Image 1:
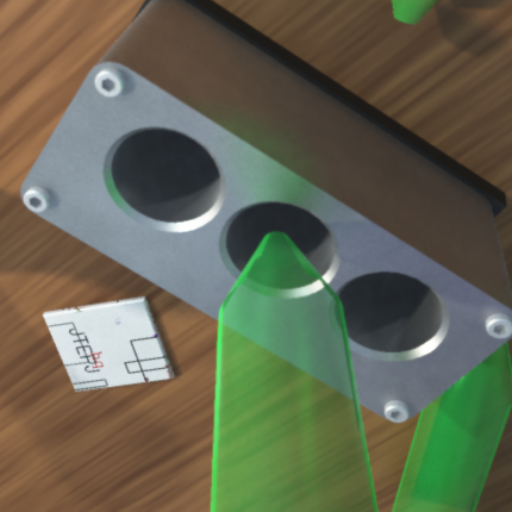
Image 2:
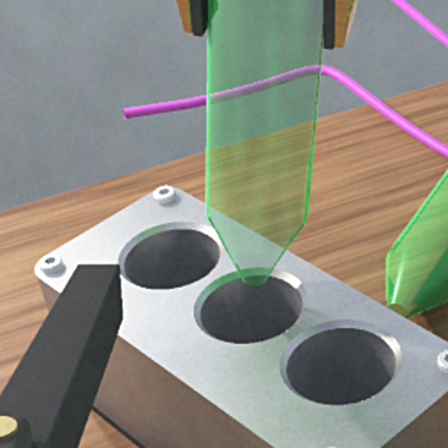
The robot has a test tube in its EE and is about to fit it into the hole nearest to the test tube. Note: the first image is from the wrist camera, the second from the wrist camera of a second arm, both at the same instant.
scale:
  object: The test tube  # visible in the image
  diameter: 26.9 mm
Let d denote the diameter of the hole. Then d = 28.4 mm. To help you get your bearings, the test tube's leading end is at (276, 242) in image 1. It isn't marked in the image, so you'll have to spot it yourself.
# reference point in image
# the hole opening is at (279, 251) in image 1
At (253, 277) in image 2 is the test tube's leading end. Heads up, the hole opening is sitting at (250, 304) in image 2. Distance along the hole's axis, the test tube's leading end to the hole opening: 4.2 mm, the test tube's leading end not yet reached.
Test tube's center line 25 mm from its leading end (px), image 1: (281, 322)
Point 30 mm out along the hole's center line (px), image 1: (261, 345)
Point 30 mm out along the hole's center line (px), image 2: (234, 216)
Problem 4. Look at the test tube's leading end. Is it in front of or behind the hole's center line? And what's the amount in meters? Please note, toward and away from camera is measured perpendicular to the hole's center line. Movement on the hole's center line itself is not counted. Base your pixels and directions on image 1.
0.0064 m in front
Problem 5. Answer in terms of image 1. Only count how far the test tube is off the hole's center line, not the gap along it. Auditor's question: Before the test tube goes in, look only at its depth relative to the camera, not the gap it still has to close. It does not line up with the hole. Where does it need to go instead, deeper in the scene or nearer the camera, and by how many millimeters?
Deeper in the scene, 6.4 mm
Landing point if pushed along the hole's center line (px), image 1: (278, 231)
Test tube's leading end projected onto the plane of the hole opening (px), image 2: (255, 288)
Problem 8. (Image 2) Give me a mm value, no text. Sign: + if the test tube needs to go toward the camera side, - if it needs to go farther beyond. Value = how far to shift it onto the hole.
6.1
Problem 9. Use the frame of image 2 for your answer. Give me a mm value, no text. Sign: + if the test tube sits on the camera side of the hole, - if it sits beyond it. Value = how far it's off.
-6.1
